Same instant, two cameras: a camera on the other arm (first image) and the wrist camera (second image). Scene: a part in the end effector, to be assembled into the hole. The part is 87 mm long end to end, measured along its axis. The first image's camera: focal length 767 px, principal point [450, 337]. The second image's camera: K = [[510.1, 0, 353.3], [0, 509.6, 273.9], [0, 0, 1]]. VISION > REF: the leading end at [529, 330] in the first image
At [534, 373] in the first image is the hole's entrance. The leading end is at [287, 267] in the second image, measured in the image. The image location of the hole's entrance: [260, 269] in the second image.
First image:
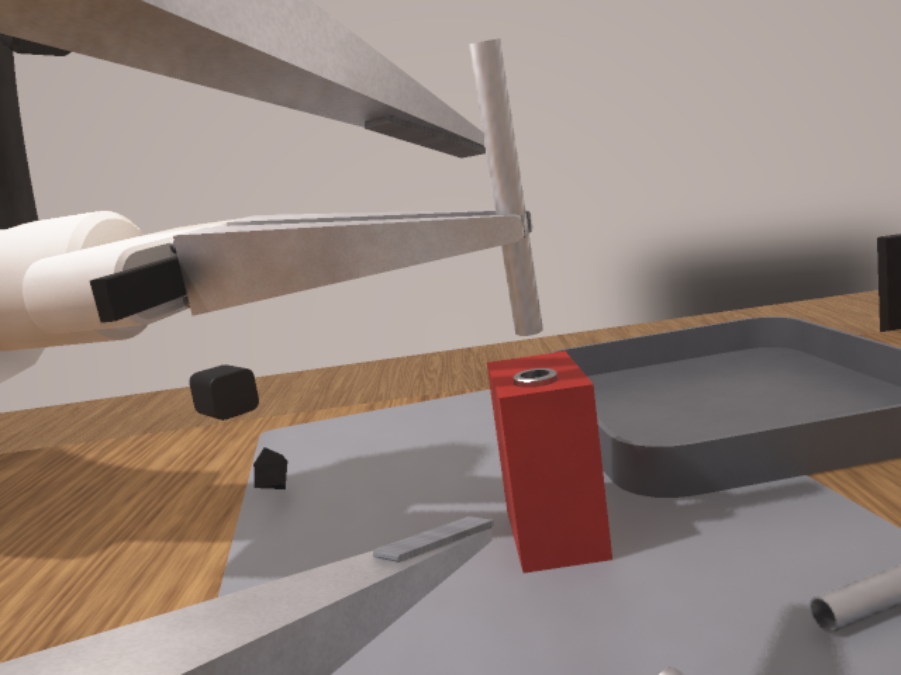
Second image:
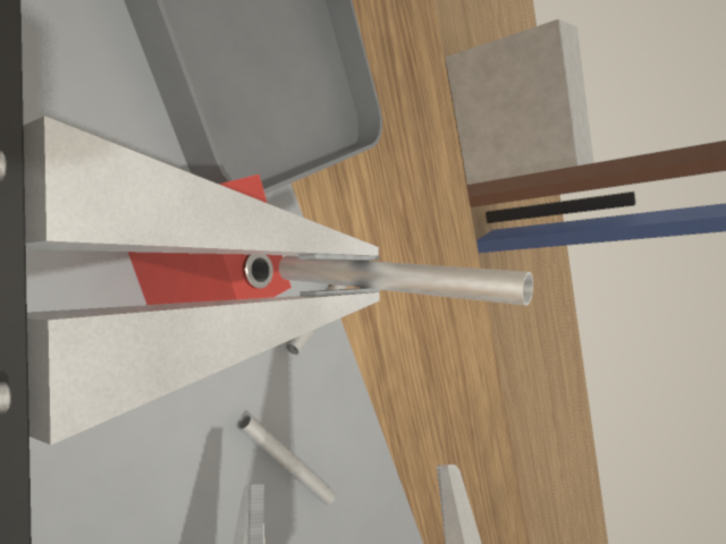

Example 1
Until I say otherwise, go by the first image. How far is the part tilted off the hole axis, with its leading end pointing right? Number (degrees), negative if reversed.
2
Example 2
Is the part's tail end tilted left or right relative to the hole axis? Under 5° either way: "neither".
neither
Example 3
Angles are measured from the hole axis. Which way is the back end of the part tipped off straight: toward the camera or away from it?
The back end is tipped toward the camera.
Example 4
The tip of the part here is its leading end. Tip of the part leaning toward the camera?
No
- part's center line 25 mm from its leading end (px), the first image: [517, 254]
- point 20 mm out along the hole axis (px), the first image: [527, 313]
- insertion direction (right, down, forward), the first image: [0.14, 0.97, 0.20]
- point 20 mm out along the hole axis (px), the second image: [299, 266]
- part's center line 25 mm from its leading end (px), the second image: [341, 272]
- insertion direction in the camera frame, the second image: [-0.81, 0.06, 0.59]
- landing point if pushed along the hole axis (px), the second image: [260, 270]
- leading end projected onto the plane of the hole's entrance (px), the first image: [534, 374]
